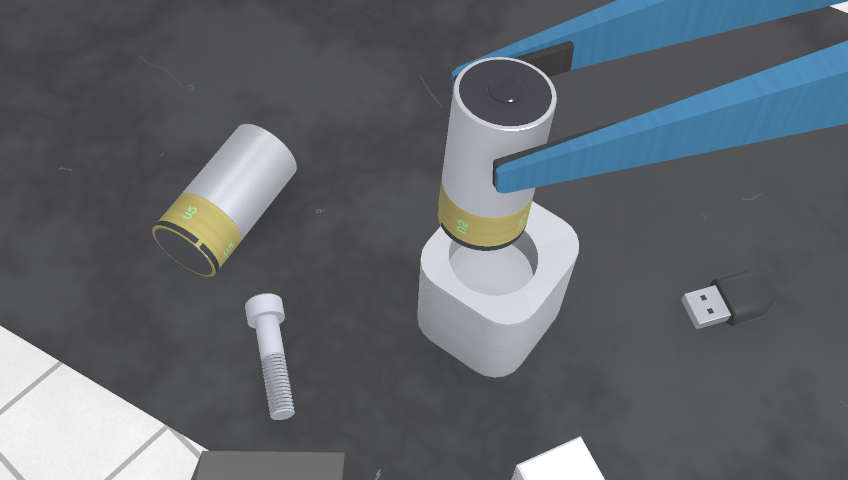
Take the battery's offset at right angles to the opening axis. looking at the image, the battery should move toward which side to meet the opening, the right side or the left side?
the right side
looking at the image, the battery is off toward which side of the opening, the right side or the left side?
the left side
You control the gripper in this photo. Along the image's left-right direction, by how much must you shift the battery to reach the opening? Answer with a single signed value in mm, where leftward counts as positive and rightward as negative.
-5 mm
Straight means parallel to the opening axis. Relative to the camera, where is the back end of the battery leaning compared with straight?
Away from the camera
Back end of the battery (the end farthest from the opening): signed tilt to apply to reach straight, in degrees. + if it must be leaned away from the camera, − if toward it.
-6.6°
